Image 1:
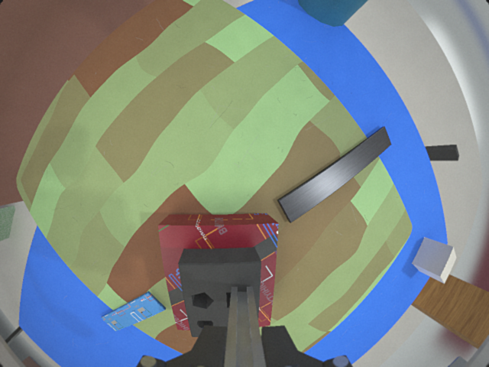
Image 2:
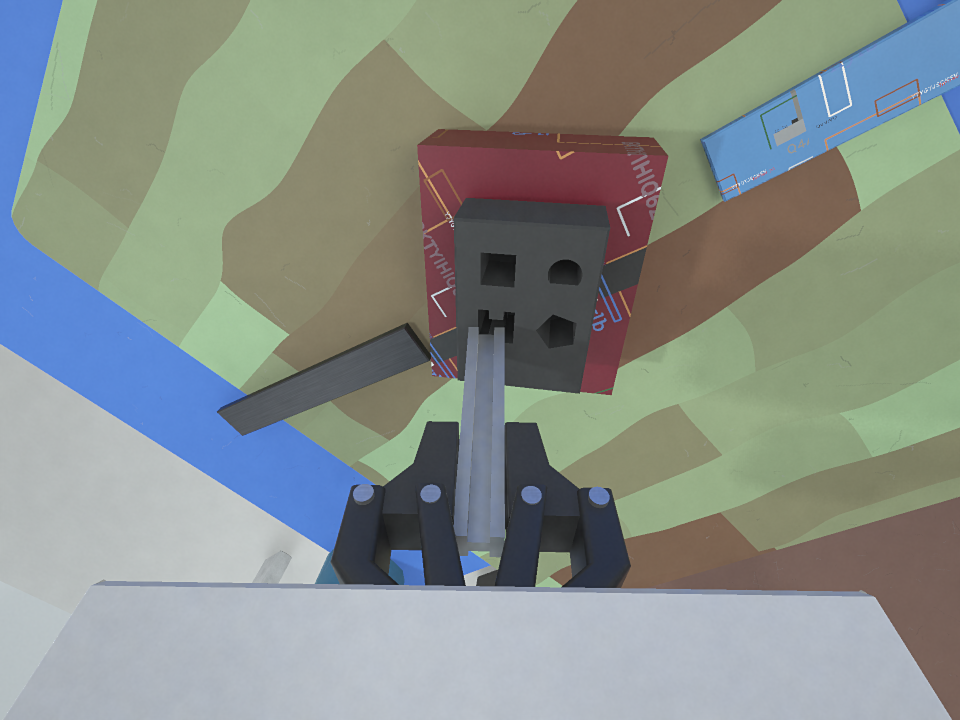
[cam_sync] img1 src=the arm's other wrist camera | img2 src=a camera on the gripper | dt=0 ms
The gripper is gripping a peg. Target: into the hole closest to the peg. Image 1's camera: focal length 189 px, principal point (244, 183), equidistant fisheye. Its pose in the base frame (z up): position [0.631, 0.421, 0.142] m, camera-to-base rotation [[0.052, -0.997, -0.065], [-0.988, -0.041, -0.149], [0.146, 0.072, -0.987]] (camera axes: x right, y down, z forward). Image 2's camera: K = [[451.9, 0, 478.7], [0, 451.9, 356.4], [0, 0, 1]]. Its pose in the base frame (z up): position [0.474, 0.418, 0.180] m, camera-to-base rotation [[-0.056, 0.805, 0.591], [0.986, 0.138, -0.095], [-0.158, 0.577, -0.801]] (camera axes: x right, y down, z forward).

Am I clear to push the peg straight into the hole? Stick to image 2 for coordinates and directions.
Not yet. Swing the peg's rear end 9 degrees to the left and 9 degrees nearer to the camera, pivoting on its tip. Shift the peg 2.0 mm to the right and 5.0 mm nearer to the camera. Then push it straight in.
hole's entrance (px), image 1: (237, 299)
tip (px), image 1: (242, 295)
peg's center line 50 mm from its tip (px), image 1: (244, 356)
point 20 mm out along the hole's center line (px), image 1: (241, 322)
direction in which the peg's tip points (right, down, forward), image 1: [-0.02, 0.10, 0.99]
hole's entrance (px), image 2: (495, 326)
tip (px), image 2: (486, 340)
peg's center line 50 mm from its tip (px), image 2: (481, 469)
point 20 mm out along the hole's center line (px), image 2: (487, 361)
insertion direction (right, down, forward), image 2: [0.16, -0.58, 0.80]
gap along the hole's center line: 1.9 mm
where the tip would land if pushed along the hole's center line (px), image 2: (487, 337)
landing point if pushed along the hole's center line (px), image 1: (241, 293)
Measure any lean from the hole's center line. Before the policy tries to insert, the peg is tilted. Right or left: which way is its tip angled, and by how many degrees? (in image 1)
Right, 5 degrees
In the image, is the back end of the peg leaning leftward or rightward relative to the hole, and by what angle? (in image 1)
Leftward, 5°
